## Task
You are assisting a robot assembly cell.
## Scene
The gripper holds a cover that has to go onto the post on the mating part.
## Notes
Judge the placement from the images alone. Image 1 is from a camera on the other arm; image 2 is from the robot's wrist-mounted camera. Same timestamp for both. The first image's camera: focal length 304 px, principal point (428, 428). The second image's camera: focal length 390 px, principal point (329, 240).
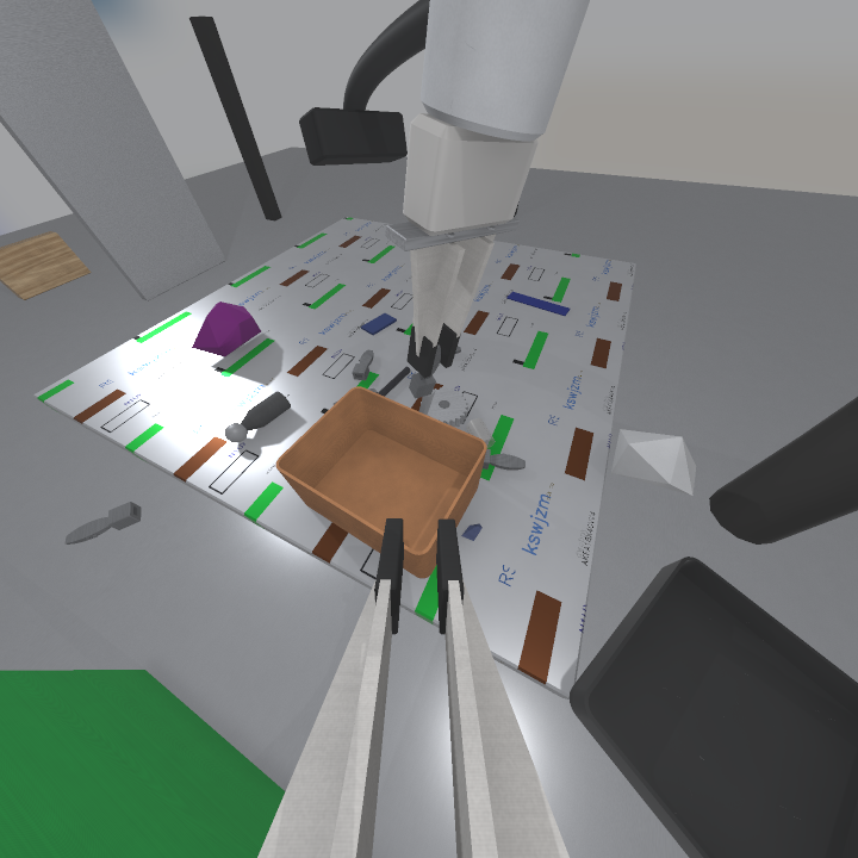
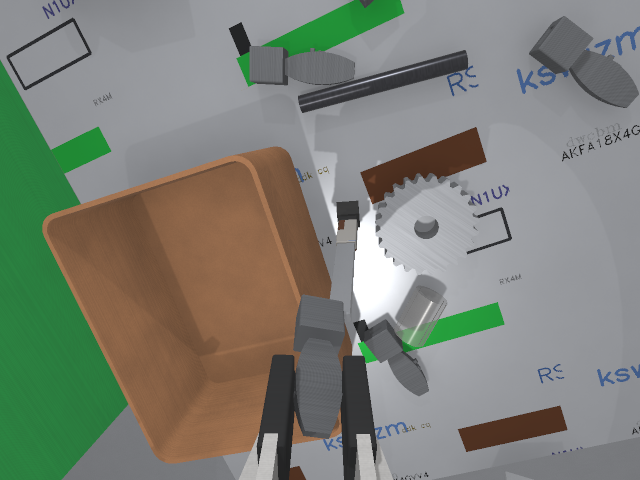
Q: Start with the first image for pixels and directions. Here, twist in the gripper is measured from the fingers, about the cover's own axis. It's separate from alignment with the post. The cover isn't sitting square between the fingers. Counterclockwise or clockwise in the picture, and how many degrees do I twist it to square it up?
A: Counterclockwise, 12°
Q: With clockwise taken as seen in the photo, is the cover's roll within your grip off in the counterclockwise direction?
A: No
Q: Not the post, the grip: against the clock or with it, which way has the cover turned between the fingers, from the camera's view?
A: with
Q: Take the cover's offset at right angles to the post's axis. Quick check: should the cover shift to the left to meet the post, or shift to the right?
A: It should shift to the right.
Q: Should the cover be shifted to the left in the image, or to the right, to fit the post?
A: It should be shifted to the right.
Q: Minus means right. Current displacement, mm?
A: 9.5 mm
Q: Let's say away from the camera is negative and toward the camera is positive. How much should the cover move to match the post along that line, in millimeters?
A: -3.9 mm
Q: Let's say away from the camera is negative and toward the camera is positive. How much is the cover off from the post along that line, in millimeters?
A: +3.9 mm
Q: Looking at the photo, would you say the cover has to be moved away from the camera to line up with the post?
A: Yes
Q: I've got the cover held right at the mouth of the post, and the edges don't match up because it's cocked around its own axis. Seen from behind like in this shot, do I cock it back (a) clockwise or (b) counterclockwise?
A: b
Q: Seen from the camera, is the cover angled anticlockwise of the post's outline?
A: No
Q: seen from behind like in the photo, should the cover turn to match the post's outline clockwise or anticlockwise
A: anticlockwise
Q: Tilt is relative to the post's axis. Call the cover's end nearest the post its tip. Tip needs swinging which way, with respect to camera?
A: Away from the camera.
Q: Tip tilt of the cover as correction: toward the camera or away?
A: As correction, the tip should be tilted 5° away from the camera.
